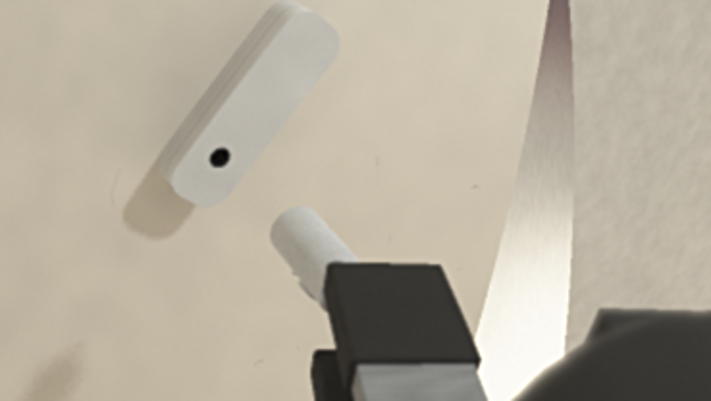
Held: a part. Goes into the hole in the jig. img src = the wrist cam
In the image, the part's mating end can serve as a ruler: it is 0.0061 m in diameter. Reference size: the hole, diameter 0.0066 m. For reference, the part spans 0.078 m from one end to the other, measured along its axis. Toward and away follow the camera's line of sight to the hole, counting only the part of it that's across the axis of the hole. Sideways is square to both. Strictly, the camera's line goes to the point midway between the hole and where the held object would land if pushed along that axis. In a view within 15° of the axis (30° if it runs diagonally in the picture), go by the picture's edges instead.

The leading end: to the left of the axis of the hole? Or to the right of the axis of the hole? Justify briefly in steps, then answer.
Leading end at (286, 219), hole at (220, 157)
Gap along the axis ≈ 38.5 mm
Pushed straight in, it lands at (230, 156)
Its miss has a component of 8.9 px to the right
Scale that way ≈ 3.29 px/mm
Offset = 8.9 / 3.29 = 2.7 mm
=> right
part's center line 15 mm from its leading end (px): (312, 250)
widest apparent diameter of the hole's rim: 22 px
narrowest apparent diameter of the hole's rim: 18 px
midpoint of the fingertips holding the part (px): (373, 322)
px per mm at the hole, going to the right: 3.3
